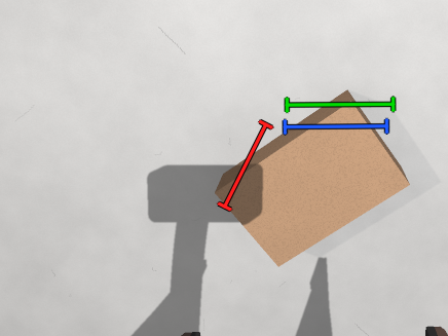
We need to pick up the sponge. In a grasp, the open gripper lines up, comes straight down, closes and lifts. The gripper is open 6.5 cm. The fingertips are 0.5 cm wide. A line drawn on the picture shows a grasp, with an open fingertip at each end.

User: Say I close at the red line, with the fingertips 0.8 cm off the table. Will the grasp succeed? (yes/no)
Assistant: no
